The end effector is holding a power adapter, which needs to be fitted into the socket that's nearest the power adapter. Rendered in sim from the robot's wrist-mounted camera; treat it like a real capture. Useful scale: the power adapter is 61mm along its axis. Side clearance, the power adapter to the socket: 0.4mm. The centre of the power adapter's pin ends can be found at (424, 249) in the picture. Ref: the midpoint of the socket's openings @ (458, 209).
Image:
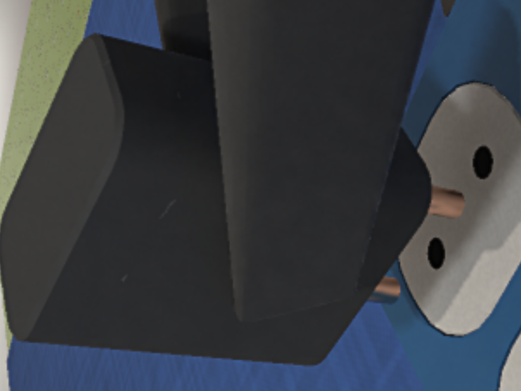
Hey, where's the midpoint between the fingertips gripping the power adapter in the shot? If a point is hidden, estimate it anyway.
(262, 229)
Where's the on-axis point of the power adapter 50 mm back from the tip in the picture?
(132, 201)
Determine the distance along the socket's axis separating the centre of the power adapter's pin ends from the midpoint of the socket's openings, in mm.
4.9 mm
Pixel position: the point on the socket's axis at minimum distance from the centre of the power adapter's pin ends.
(431, 208)
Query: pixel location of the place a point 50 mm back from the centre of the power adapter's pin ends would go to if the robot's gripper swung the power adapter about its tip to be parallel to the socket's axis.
(111, 247)
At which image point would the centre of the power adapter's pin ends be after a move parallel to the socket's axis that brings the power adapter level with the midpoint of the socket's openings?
(451, 249)
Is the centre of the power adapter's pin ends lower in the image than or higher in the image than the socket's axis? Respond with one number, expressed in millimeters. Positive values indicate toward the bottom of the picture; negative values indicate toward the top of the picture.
6.3
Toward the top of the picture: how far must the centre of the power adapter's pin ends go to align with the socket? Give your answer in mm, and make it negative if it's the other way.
6.3
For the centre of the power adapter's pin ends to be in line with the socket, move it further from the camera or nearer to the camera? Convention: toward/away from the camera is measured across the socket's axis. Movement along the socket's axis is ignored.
nearer
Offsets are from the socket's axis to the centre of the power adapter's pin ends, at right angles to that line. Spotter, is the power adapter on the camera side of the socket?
No
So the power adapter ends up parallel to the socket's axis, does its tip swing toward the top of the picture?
yes
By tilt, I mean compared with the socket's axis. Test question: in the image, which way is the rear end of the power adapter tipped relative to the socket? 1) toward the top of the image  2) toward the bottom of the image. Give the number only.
1
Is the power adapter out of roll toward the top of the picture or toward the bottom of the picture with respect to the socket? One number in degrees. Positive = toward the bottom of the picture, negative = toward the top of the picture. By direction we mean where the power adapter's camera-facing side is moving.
0
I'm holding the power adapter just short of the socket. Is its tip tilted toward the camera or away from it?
Away from the camera.
